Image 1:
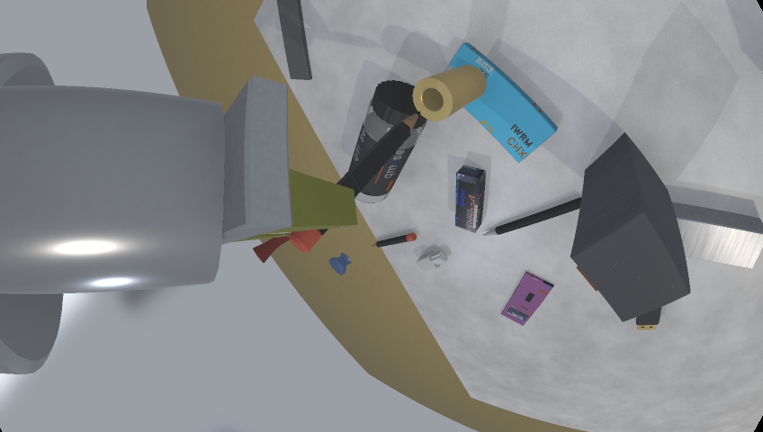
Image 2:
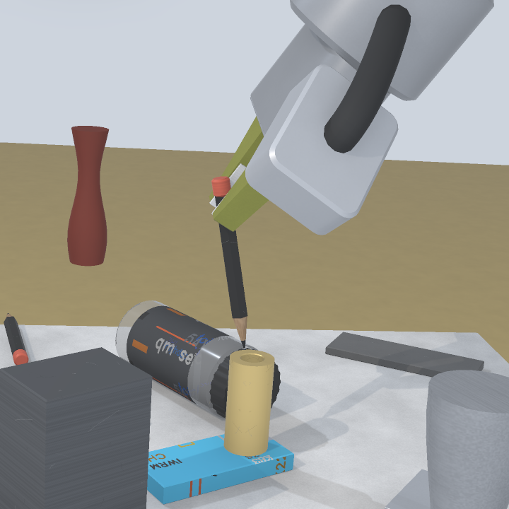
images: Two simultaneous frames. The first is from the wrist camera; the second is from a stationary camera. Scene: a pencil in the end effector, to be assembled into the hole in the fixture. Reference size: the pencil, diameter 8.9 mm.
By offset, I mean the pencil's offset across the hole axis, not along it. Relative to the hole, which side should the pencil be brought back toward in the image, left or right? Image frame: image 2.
Right

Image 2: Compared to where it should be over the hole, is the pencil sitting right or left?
left

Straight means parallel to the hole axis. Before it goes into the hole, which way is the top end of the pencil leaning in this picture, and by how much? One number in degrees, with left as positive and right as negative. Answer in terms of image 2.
11°

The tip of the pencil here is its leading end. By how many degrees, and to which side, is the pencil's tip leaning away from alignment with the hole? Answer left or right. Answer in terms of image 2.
11 degrees, right

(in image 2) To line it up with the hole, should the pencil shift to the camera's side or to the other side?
the camera's side

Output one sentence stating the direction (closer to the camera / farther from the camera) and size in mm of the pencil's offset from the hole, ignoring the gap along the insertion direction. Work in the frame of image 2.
The pencil is 8 mm farther from the camera.

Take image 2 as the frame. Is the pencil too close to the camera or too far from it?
Too far
